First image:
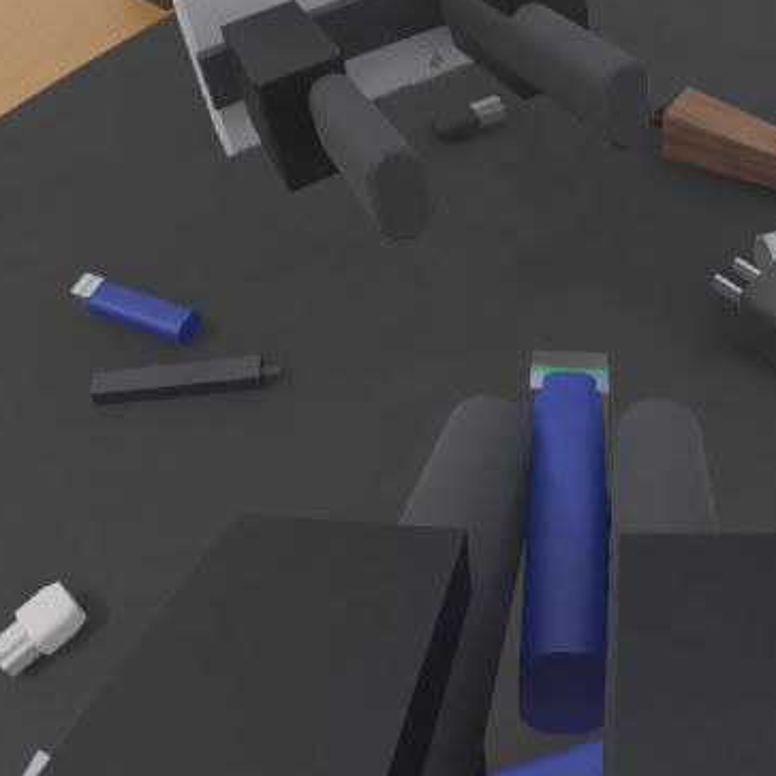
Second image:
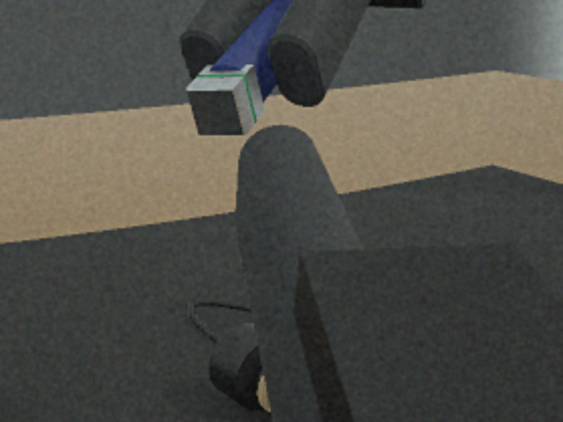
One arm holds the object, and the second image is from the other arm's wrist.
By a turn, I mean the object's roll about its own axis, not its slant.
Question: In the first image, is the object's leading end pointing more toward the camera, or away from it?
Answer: away
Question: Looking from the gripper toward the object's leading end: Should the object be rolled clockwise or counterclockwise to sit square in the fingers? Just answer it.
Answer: counterclockwise
